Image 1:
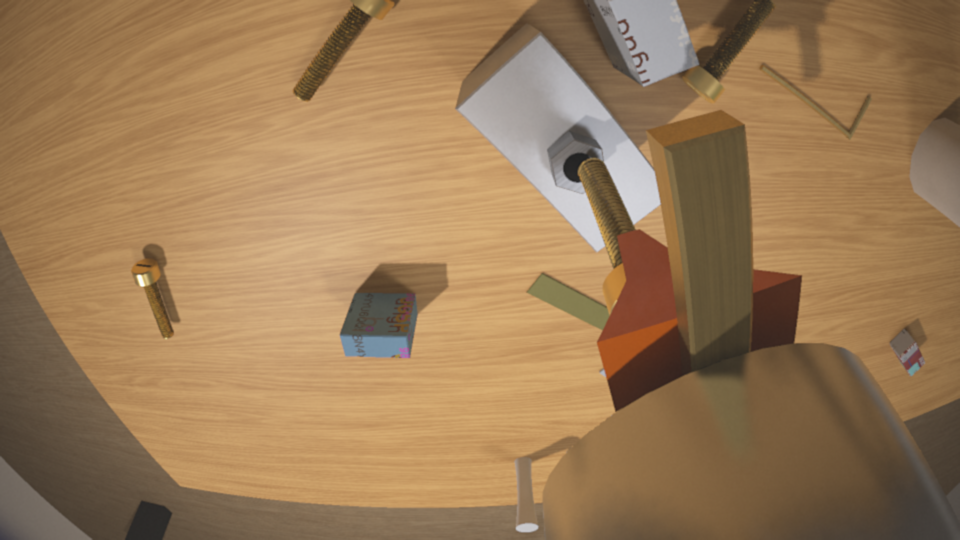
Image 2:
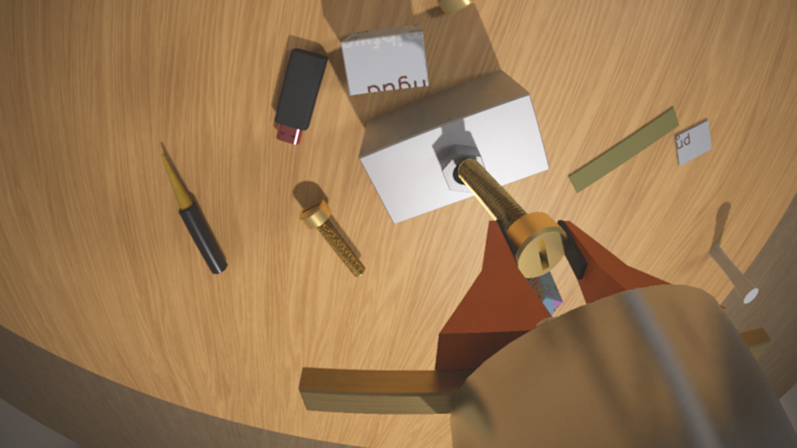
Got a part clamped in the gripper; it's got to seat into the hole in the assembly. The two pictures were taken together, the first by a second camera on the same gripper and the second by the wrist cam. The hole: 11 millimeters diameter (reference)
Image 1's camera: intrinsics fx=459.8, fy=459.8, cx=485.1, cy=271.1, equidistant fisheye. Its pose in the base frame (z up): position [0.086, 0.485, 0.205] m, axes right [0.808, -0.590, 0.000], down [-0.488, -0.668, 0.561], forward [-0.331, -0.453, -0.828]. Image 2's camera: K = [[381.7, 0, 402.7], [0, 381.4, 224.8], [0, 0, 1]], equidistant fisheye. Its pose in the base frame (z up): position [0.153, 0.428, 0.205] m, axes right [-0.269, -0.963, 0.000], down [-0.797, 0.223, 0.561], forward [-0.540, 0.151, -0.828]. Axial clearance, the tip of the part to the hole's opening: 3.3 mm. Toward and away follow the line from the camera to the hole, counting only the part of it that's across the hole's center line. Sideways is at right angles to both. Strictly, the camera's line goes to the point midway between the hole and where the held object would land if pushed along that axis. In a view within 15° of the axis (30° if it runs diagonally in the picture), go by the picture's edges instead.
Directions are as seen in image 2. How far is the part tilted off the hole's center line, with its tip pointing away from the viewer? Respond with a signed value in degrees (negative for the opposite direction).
-6
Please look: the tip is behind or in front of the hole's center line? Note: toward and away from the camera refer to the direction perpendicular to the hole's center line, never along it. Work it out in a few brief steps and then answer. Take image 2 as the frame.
Image 2: tip at [468, 169], hole at [465, 173]
Image 1: tip at [592, 169], hole at [578, 167]
Let g be the gap along the axis, d the offset away from image 2's camera, and s the offset to the right in image 2
s ≈ 1.9 mm
In image 2 it looks -1.4 mm out along the axis: 0.47 g + 0.88 d - 0.01 s = -1.4
In image 1 it looks 3.6 mm across the axis (right is positive): -0.98 d + 0.21 s = 3.6
Solving: g = 3.2 mm, d = -3.3 mm
=> In front
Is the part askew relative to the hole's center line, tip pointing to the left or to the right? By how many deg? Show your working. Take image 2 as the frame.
Tip at [468, 169]
50 mm back along its center line: [530, 240]
If it were straight, that would be at [492, 242]
The difference has a component of 37.7 px to the right
At about 3.27 px/mm, that's 37.7 / 3.27 = 11.5 mm
Its tail end leans asin(11.5 / 50) = 13° that way, so its tip points to the left
=> Left, 13 degrees
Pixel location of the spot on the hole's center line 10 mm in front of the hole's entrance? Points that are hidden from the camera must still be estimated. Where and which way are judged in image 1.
[584, 179]
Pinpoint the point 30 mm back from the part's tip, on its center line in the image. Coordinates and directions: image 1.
[618, 231]
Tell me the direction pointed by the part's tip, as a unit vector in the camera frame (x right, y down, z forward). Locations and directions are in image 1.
[-0.08, -0.74, 0.67]
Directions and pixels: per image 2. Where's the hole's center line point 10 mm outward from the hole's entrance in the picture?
[468, 184]
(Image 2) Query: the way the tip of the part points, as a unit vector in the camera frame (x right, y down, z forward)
[-0.25, -0.55, 0.80]
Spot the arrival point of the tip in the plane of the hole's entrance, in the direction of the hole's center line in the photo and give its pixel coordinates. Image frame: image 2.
[467, 165]
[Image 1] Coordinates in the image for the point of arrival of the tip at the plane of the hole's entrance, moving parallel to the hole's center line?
[590, 166]
